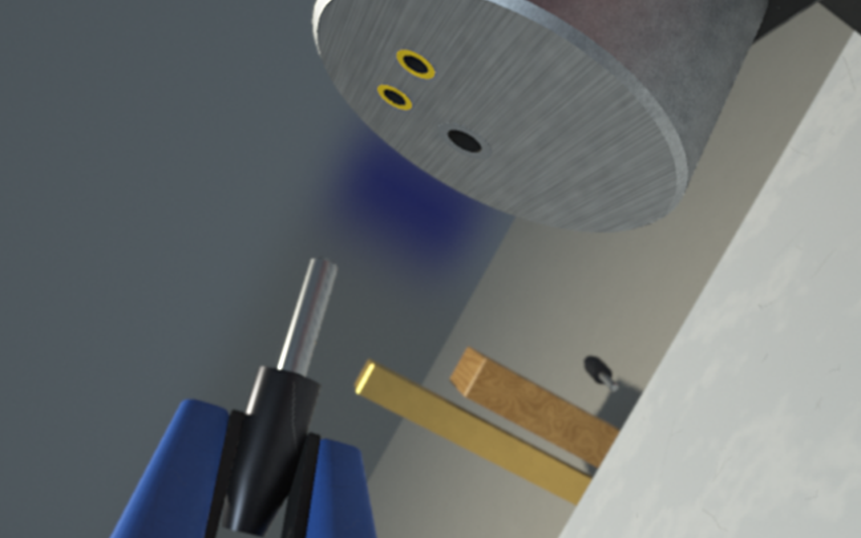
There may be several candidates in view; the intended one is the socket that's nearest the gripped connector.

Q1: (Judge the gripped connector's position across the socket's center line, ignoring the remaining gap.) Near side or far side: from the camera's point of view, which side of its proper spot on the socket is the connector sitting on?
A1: Near side
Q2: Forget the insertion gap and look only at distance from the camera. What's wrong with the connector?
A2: Too close to the camera.
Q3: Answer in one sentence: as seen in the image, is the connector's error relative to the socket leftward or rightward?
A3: Its error is rightward.
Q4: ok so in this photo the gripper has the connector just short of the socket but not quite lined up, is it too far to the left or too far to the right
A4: too far to the right
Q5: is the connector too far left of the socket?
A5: no
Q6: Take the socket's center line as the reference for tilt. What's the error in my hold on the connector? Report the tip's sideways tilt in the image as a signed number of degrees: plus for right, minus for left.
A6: -10°
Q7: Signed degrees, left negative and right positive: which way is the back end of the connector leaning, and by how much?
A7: +10°
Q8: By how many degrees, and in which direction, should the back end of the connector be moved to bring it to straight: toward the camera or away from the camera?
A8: 5°, away from the camera
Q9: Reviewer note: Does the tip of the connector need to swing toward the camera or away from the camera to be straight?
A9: The tip needs to swing 5° toward the camera.
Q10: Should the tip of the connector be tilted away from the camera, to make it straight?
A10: No
